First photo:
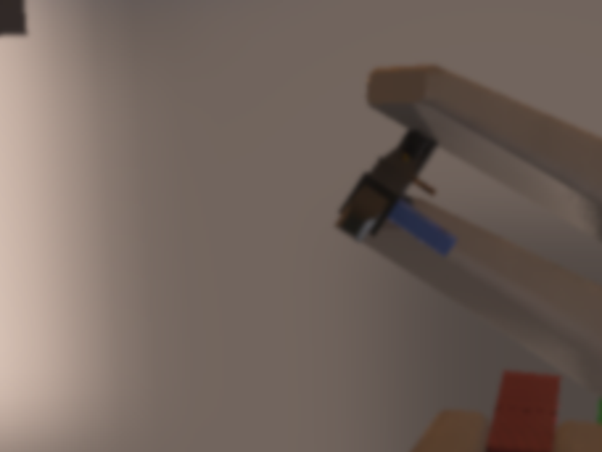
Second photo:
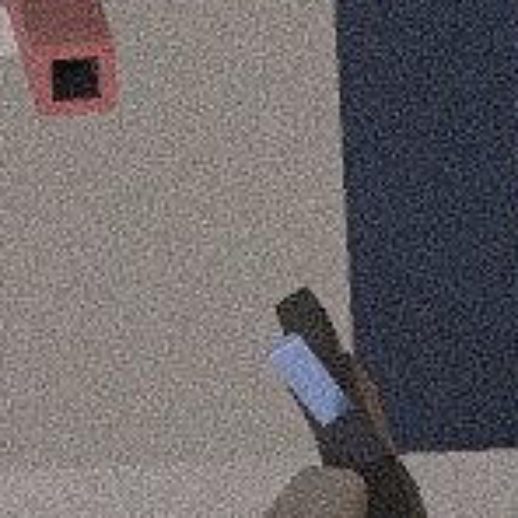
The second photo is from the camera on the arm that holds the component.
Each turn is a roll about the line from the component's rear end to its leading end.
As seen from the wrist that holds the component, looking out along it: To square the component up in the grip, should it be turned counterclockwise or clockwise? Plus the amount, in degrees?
Clockwise, 30°
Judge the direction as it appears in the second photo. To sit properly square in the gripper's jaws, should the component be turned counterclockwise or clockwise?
Clockwise
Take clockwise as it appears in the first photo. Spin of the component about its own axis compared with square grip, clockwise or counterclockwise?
Clockwise
